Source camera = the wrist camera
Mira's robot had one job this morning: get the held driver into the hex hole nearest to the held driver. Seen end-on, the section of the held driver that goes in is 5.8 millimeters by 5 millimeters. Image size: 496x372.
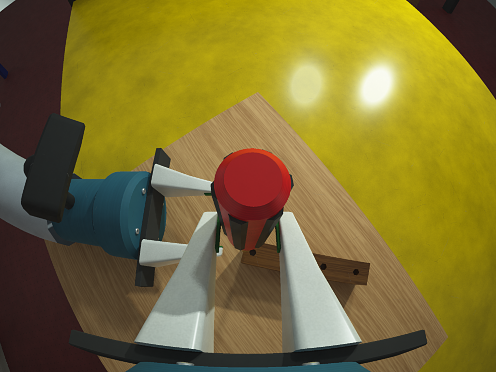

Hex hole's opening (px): x=252, y=252
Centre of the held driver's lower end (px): x=243, y=249
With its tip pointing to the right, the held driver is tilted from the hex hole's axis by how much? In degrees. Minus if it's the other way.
-3
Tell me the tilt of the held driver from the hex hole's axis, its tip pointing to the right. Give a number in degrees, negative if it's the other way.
-3
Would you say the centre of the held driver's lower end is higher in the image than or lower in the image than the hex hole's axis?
Higher
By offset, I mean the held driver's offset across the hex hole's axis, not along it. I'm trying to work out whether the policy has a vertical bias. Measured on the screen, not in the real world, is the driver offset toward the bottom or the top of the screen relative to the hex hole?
Top
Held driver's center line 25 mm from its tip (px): x=244, y=245
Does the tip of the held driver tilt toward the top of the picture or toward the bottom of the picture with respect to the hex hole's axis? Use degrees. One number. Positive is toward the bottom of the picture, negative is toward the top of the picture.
2
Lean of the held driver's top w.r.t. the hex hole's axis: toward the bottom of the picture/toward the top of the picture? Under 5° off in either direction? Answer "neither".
neither
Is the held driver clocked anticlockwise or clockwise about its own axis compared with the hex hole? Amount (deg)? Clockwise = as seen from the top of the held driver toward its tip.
Can't tell exactly from this view: somewhere between 10° clockwise and 27° anticlockwise. A closer look or another angle would help.
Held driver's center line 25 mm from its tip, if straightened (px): x=243, y=246
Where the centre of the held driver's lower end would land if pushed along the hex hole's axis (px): x=244, y=249
